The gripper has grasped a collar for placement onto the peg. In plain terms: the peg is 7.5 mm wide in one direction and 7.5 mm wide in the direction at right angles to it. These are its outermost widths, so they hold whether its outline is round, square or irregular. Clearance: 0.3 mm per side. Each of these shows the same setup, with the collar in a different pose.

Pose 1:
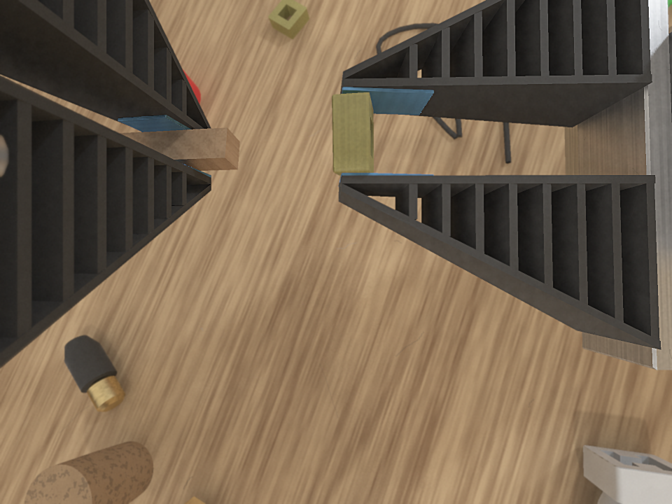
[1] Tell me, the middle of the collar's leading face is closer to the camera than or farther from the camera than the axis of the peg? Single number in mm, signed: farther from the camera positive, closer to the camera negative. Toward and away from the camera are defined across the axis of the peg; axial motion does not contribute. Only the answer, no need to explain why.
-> -0.7

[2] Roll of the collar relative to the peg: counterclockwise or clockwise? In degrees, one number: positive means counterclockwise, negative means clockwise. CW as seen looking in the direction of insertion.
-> 16.1
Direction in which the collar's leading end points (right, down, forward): [-0.99, 0.00, 0.16]

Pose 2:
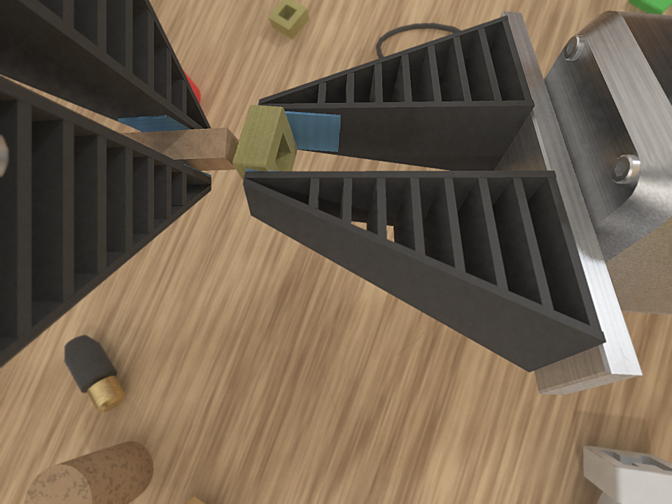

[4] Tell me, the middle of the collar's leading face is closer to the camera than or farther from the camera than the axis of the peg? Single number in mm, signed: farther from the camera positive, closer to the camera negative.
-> -0.7

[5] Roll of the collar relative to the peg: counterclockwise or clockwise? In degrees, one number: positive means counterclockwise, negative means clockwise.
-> -11.5
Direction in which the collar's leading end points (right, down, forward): [-0.98, -0.13, 0.17]

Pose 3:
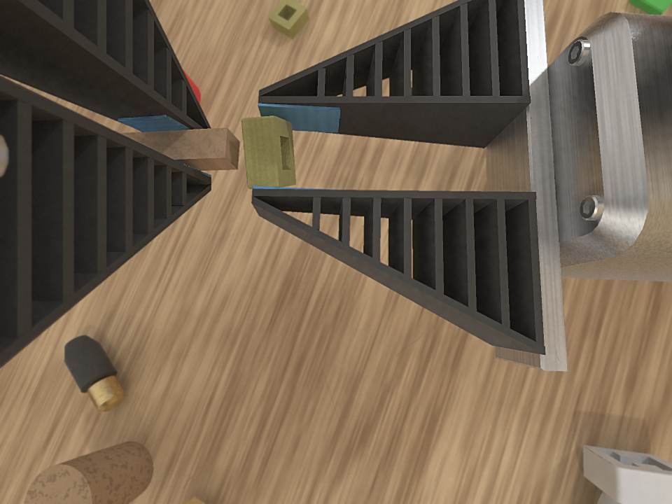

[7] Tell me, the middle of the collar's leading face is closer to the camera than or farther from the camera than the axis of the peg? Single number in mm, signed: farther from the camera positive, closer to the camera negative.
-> 3.8

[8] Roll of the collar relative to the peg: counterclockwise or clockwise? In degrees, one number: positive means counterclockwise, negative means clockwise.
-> 22.1
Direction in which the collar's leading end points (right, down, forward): [-0.99, 0.02, 0.15]

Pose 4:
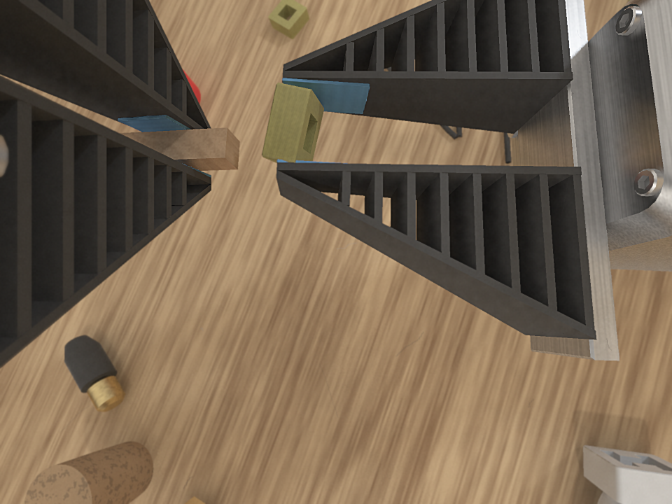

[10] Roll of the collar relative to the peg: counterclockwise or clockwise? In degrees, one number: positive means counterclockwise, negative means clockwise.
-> 15.2
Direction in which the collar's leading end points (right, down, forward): [-0.96, -0.25, 0.12]

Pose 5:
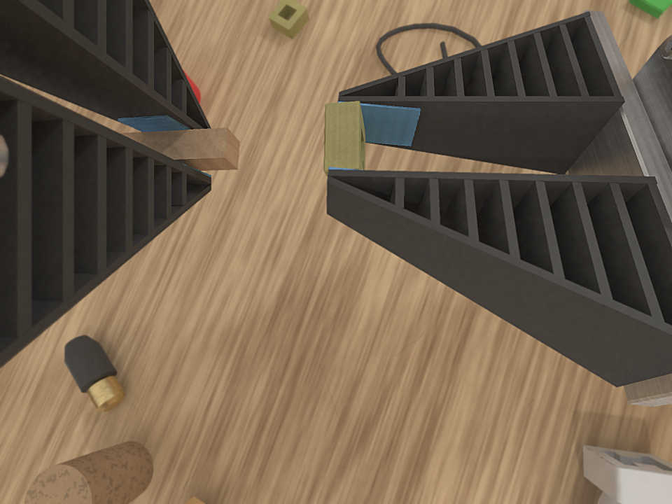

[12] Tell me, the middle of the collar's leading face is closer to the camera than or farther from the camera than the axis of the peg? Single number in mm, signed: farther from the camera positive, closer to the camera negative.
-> 2.5

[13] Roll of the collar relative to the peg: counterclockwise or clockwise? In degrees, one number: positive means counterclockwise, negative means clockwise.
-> 1.1
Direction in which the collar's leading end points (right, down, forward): [-0.99, 0.01, 0.16]

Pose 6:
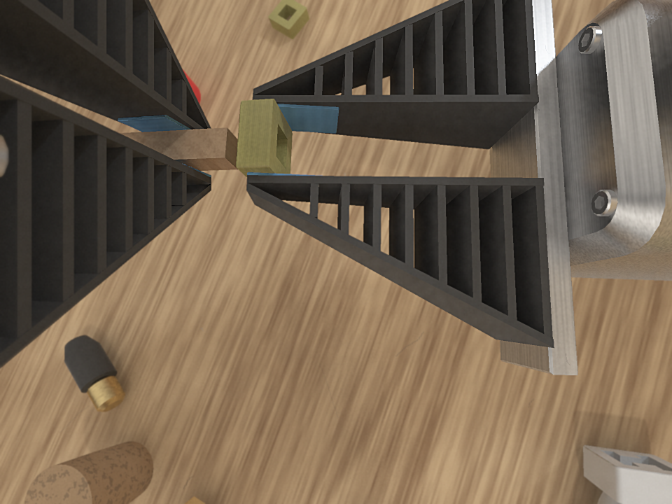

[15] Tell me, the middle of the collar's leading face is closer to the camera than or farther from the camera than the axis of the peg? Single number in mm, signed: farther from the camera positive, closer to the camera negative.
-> 0.0

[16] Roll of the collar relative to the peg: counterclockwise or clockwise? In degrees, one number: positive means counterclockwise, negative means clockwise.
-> 0.0
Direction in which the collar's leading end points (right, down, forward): [-0.99, 0.00, 0.16]

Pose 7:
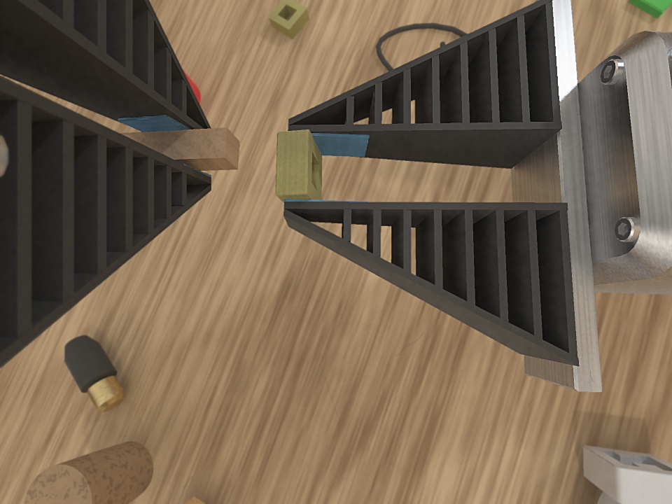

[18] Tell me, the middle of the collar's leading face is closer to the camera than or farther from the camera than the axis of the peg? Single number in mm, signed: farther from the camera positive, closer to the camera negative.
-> 5.4

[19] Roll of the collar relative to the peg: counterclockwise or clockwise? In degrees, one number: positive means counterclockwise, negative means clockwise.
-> 0.0
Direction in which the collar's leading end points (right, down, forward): [-0.99, 0.02, 0.16]

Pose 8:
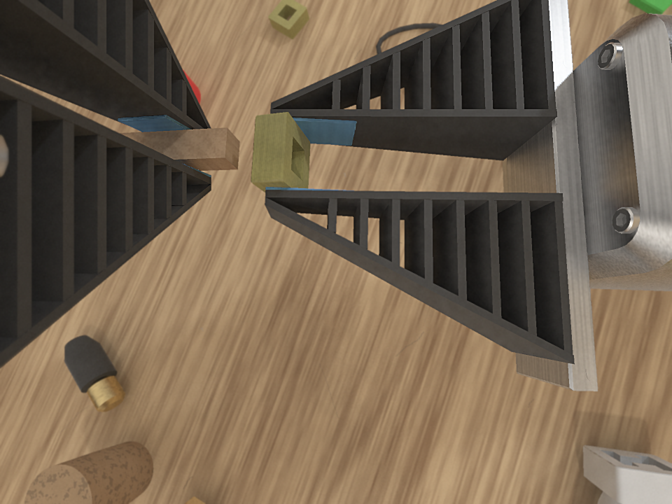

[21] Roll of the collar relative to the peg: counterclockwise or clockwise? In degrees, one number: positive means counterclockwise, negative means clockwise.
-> 0.0
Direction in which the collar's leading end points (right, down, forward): [-0.97, 0.01, 0.26]
